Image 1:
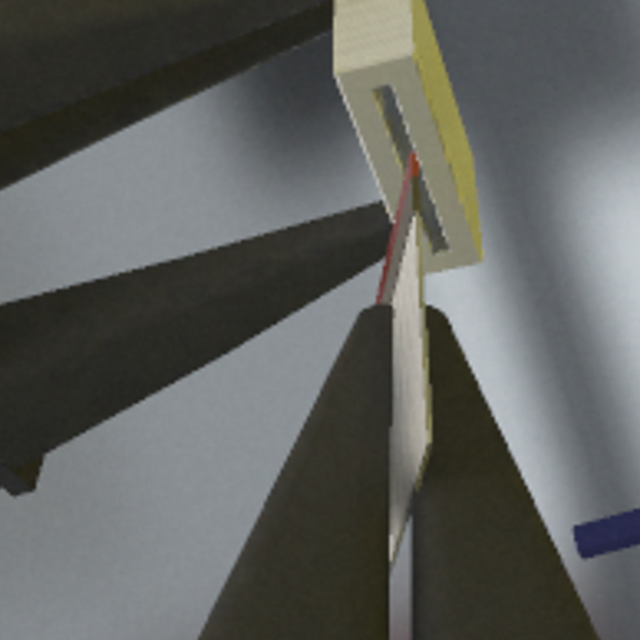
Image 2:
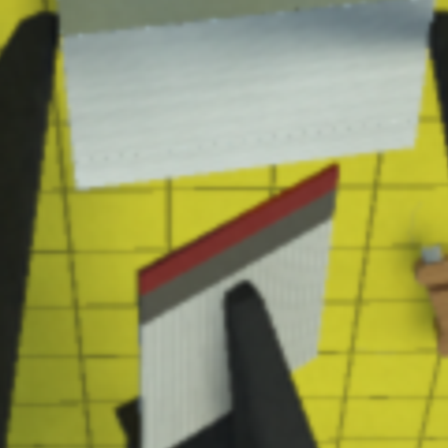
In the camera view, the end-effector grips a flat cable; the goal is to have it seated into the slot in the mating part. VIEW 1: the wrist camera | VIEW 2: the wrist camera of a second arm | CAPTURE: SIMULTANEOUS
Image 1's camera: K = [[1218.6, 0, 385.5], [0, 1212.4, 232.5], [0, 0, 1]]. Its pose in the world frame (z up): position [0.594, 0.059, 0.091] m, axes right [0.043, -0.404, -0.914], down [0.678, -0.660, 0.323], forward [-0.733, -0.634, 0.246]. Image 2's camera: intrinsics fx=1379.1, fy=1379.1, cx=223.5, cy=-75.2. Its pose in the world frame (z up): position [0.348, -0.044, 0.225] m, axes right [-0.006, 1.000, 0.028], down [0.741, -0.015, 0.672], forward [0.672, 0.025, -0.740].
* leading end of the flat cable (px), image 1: [393, 238]
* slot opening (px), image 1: [413, 175]
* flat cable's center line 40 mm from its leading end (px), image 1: [403, 511]
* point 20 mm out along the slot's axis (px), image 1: [419, 283]
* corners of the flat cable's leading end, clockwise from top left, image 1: [409, 154], [417, 155], [380, 311], [373, 311]
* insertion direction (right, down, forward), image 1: [-0.02, -0.69, 0.73]
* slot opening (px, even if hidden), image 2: [239, 135]
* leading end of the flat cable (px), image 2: [242, 216]
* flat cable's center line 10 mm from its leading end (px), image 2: [239, 267]
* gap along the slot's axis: 11 mm
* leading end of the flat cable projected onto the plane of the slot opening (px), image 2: [243, 155]
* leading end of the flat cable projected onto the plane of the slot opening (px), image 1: [392, 181]
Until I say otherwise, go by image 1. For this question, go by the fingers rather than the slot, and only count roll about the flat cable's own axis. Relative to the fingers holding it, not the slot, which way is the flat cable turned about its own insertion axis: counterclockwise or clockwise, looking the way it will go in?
Clockwise
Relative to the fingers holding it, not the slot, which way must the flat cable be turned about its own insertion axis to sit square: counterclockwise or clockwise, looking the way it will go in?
Counterclockwise
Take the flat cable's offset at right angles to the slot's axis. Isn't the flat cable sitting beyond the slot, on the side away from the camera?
Yes
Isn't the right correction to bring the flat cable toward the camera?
Yes
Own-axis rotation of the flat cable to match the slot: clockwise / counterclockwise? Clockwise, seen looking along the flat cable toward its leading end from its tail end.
counterclockwise
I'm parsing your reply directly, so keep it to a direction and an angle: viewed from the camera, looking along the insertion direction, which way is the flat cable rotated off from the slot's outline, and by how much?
clockwise 25°
